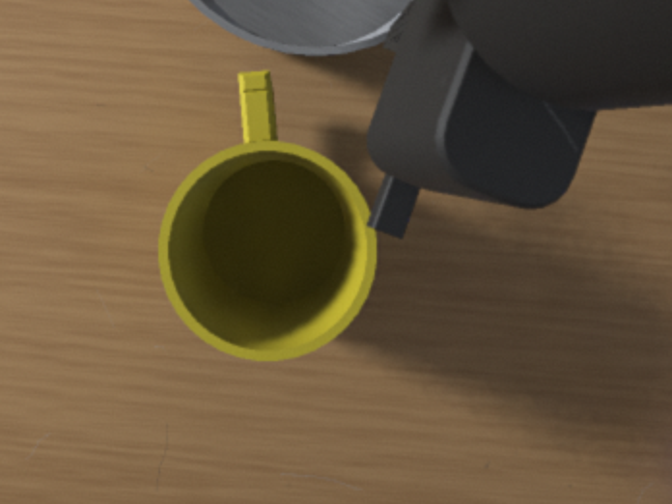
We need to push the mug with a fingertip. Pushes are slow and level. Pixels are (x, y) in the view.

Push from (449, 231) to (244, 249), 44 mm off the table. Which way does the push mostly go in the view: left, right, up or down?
left

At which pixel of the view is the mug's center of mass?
(270, 223)

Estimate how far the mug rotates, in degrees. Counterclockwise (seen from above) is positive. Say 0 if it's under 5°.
-32
